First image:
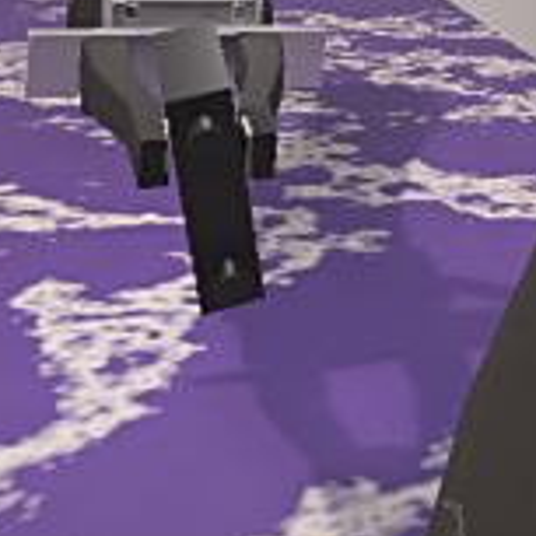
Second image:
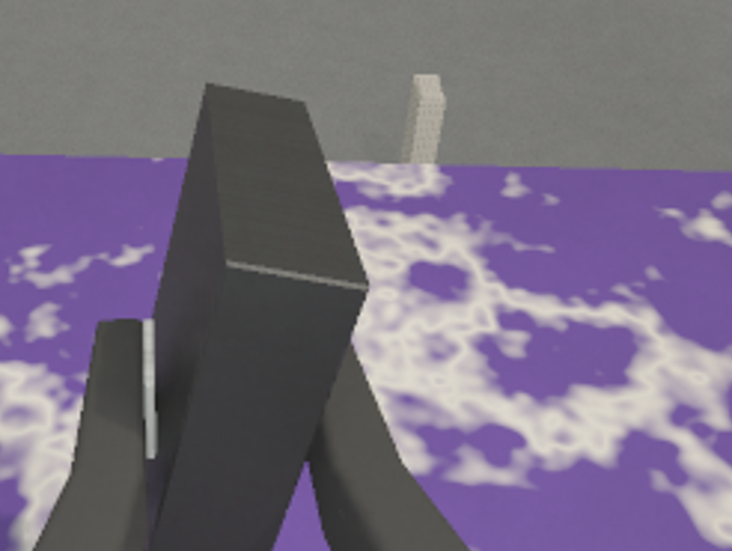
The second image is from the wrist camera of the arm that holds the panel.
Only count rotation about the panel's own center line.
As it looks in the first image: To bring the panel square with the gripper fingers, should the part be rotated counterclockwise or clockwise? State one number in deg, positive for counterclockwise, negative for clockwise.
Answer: -12

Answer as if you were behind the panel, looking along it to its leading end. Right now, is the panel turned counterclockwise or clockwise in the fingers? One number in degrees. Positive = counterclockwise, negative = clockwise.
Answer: -12

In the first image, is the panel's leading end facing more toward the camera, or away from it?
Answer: toward

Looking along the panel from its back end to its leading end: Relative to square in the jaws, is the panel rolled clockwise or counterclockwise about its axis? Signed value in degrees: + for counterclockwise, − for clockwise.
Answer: -12

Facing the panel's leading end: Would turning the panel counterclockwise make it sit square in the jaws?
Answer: no
